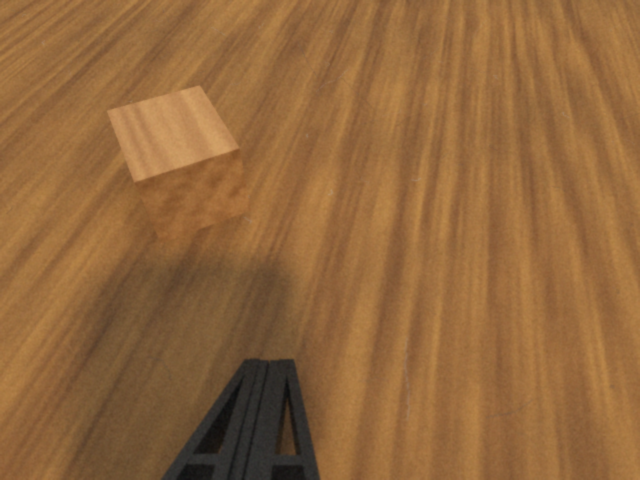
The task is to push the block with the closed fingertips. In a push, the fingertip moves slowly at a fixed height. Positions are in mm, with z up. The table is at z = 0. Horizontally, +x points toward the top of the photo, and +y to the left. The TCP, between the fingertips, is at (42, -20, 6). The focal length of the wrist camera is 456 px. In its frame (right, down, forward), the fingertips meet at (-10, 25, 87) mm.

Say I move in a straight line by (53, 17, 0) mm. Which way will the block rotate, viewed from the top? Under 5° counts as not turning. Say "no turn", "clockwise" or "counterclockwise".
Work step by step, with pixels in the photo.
The push goes from (269, 370) to (220, 178).
In the photo, it goes mostly up.
The center of mass is at (180, 162). Projected to the push's height, it's at (185, 176).
The push's line passes right of the center of mass.
Pushing up, right of the center of mass, turns it counterclockwise.
Answer: counterclockwise
